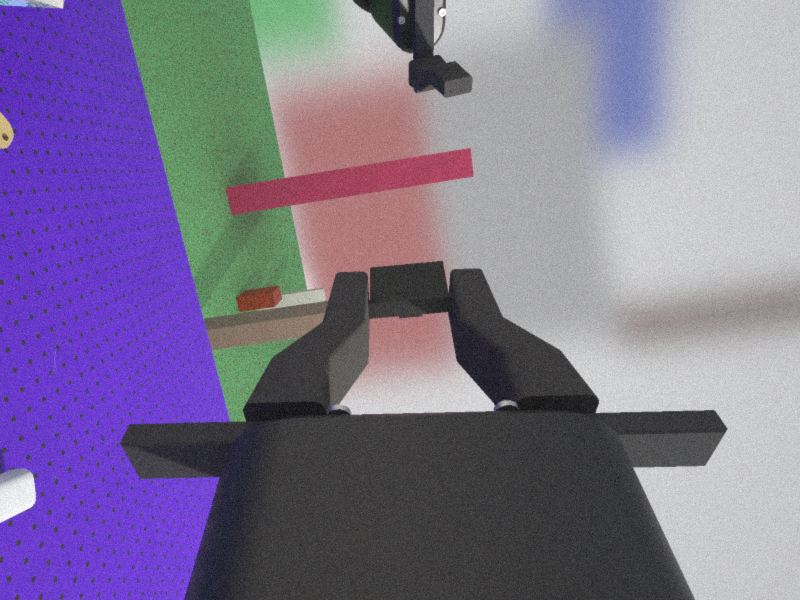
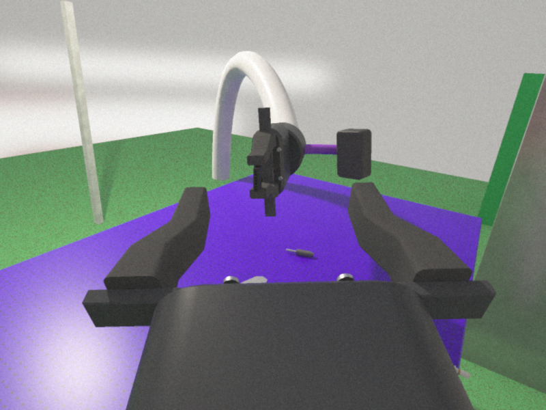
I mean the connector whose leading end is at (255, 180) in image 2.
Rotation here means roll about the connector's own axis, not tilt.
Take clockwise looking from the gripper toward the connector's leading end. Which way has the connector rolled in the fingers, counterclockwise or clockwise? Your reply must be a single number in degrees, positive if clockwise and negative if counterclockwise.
-4
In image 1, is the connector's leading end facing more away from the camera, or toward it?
Away
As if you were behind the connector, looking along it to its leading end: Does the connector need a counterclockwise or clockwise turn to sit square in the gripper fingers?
Clockwise
